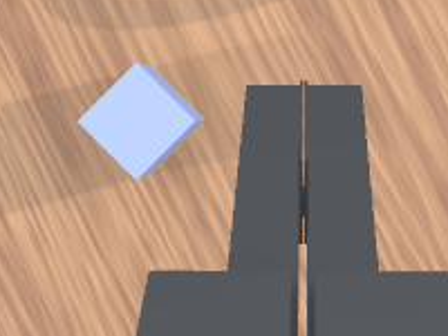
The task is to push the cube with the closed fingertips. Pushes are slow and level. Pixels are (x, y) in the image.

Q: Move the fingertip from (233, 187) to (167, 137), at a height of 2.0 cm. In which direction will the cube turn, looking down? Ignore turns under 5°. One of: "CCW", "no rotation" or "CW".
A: no rotation
